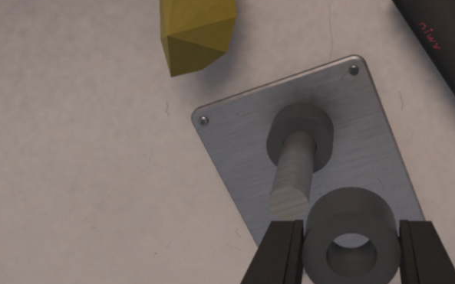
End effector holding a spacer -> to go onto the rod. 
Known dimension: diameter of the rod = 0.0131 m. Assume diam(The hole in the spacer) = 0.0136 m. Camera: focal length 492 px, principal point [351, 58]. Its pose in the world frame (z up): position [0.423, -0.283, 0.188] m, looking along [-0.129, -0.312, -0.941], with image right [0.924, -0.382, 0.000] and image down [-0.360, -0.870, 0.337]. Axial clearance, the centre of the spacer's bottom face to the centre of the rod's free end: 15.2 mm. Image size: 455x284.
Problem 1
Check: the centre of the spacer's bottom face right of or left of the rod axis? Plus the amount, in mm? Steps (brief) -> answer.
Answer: Leading end at [350, 227], rod at [288, 204]
Gap along the axis ≈ 15.2 mm
Pushed straight on, it lands at [350, 196]
Its miss has a component of 61.5 px right
Scale that way ≈ 3.1 px/mm
Offset = 61.5 / 3.1 = 19.8 mm
Answer: Right, 19.8 mm
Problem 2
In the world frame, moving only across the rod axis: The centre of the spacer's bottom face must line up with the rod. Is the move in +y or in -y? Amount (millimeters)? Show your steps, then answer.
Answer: Move right ≈ -19.8 mm, along [0.88, -0.48, 0.00]
Move away from the camera ≈ 5.3 mm, along [-0.48, -0.88, 0.00]
y: -19.8 × -0.48 + 5.3 × -0.88 = 4.8 mm
Answer: +y, 4.8 mm
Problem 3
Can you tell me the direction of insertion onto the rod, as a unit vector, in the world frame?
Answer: [0.00, 0.00, -1.00]
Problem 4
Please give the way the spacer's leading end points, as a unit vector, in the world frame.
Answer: [-0.06, -0.10, -0.99]
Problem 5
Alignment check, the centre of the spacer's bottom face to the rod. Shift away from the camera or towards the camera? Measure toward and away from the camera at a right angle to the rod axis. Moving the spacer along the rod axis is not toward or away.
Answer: Away
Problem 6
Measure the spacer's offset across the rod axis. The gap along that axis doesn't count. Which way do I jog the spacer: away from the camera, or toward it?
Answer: away
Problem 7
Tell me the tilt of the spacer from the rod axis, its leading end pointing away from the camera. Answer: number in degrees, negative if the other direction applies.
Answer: +6
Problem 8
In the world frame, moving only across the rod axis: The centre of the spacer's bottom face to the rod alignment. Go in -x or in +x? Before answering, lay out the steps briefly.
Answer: Move right ≈ -19.8 mm, along [0.88, -0.48, 0.00]
Move away from the camera ≈ 5.3 mm, along [-0.48, -0.88, 0.00]
x: -19.8 × 0.88 + 5.3 × -0.48 = -20.0 mm
Answer: -x
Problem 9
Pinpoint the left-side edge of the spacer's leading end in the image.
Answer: [306, 223]
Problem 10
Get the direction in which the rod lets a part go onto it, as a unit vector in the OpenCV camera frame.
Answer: [0.00, -0.34, 0.94]
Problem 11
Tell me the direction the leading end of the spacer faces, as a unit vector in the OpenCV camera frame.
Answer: [-0.02, -0.23, 0.97]
